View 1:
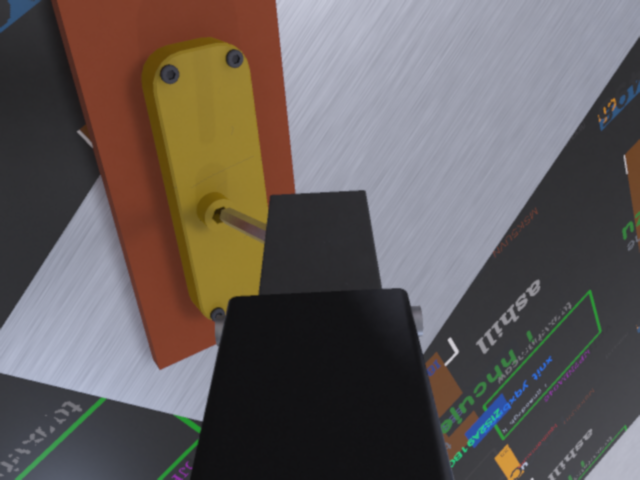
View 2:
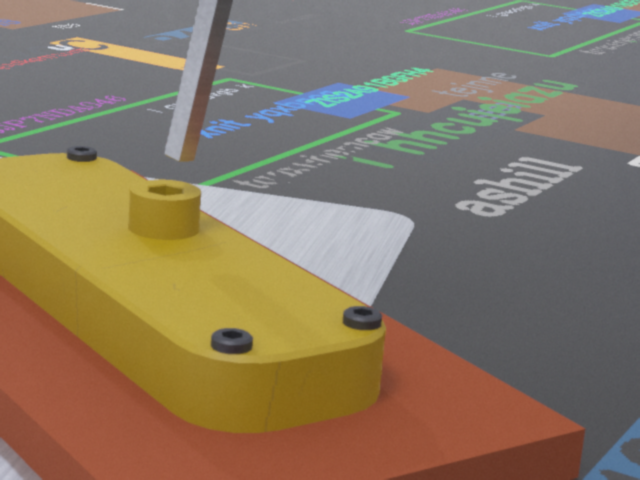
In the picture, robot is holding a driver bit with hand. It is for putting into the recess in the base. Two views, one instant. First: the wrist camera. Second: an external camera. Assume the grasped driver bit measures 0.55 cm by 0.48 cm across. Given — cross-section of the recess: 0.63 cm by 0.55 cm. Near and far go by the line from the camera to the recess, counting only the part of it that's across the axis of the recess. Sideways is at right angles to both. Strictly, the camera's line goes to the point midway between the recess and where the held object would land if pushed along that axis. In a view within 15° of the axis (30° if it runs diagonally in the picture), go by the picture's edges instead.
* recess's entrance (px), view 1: (220, 215)
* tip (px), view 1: (227, 215)
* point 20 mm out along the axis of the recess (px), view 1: (249, 239)
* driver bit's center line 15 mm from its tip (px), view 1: (244, 224)
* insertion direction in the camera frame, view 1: [-0.55, -0.41, 0.73]
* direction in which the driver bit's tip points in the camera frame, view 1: [-0.48, -0.21, 0.85]
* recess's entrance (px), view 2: (165, 189)
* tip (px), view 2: (179, 155)
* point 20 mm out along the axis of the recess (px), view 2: (171, 69)
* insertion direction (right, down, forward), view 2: [-0.08, 0.95, 0.32]
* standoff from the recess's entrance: 6.6 mm
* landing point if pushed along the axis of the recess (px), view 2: (177, 194)
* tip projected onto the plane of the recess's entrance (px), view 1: (218, 207)
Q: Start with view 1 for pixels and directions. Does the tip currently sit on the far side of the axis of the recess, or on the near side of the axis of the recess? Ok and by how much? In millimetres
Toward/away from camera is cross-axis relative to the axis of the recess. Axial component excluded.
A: 2.8 mm to the near side
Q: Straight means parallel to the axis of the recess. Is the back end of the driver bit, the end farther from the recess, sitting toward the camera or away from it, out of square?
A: Toward the camera
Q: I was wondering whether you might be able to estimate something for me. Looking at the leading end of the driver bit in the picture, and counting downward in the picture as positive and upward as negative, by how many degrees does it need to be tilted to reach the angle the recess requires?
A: -5°
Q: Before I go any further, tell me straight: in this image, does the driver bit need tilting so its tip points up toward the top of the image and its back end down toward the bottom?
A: Yes
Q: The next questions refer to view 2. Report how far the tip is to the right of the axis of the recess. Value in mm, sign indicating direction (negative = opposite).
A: 1.9
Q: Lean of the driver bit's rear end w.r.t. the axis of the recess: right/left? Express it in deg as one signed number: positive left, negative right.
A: -9
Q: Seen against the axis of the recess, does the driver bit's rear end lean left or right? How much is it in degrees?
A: 9° right
